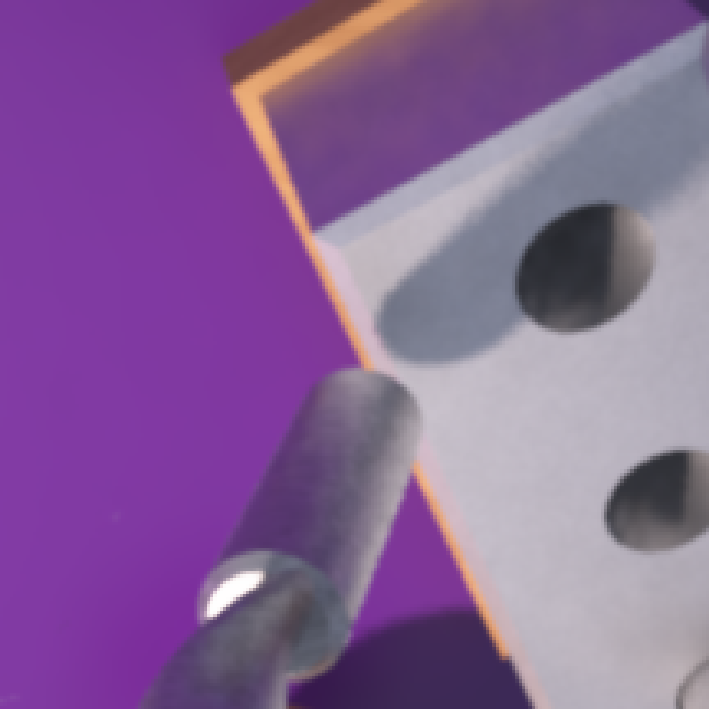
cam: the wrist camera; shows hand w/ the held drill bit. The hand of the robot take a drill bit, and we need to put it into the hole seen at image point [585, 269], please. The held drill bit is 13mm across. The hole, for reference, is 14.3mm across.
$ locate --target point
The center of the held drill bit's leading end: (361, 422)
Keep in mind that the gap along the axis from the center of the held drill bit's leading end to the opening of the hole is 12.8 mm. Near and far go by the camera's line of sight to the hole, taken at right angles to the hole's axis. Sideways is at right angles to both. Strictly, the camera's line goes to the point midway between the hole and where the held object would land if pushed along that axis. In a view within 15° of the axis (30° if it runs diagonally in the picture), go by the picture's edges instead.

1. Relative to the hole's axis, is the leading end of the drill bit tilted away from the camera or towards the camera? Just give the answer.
away
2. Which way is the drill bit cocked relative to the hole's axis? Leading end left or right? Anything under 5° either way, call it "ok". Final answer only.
right
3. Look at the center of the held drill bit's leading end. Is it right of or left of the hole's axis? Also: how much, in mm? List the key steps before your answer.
Leading end at (361, 422), hole at (585, 269)
Gap along the axis ≈ 12.8 mm
Pushed straight in, it lands at (340, 363)
Its miss has a component of 261.0 px left
Scale that way ≈ 10.12 px/mm
Offset = 261.0 / 10.12 = 25.8 mm
So: left, 25.8 mm
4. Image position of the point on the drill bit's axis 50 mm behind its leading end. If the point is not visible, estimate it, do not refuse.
(236, 695)
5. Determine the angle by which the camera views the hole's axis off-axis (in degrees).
31°
